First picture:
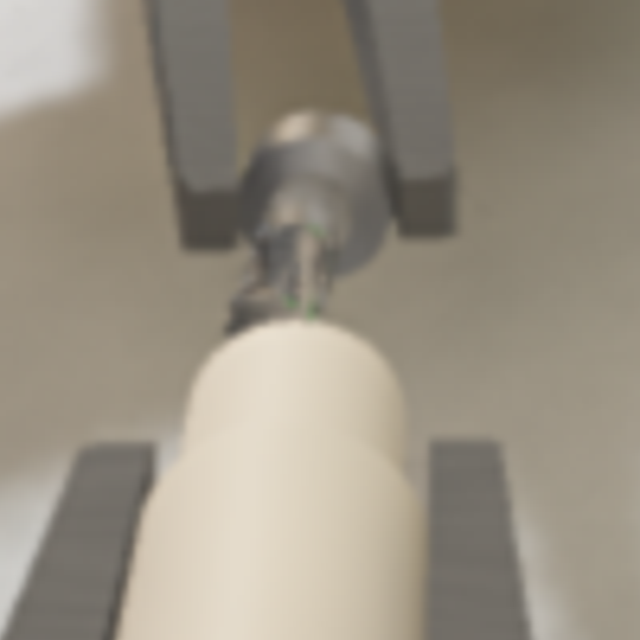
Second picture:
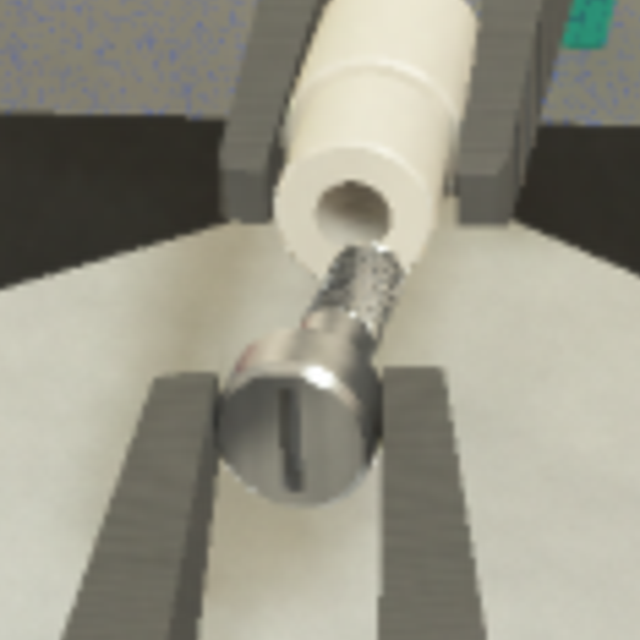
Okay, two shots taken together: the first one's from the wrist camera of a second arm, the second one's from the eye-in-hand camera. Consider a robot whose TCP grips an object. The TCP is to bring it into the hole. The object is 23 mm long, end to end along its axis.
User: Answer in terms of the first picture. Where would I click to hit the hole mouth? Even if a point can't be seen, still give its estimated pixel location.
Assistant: [297, 415]
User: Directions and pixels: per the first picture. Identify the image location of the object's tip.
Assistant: [268, 334]
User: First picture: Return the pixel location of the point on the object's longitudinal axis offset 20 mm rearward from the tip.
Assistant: [316, 198]
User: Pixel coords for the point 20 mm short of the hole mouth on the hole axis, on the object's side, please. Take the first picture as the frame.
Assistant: [313, 261]
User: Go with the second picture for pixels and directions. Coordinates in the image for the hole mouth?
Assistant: [353, 216]
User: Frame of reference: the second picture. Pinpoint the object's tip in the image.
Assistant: [368, 273]
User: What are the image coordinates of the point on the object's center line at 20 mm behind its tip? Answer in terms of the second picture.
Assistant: [302, 415]
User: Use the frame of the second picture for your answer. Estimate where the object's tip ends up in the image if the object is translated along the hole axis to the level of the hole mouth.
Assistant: [382, 215]
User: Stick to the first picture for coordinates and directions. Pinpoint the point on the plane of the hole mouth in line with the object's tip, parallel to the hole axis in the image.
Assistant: [257, 413]
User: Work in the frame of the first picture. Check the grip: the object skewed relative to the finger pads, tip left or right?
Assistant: left
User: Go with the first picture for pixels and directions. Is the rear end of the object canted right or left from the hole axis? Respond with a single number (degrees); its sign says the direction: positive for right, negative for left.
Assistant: 6
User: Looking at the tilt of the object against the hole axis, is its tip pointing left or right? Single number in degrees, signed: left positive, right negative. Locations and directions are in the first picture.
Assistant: 6
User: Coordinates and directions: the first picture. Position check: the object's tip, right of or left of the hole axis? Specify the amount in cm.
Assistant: left, 0.25 cm
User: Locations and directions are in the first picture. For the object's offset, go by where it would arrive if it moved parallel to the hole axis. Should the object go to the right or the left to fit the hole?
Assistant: It should go to the right.
